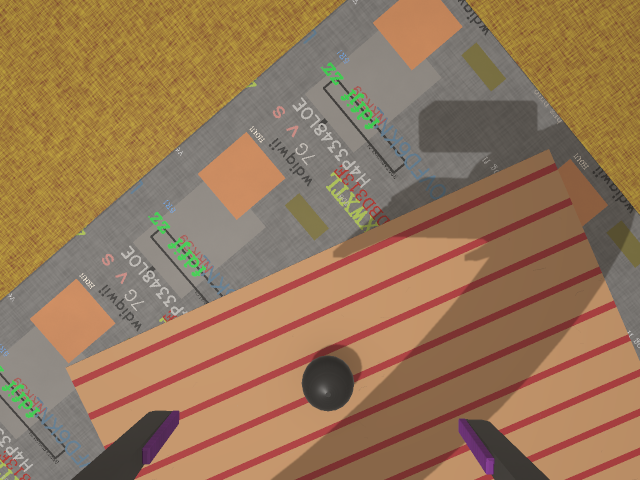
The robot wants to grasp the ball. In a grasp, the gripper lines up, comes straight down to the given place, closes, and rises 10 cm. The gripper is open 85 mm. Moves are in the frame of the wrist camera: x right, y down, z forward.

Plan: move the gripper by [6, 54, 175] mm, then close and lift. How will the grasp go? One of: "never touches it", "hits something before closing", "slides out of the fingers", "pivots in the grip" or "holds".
holds

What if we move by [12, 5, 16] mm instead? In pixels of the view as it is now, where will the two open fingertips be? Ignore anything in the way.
[232, 407] and [476, 414]

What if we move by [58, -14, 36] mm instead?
[356, 340] and [567, 345]

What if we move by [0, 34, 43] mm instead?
[218, 448] and [420, 454]

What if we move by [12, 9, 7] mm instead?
[222, 435] and [486, 442]

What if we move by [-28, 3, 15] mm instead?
[116, 405] and [362, 412]

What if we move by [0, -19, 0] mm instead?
[179, 354] and [457, 362]
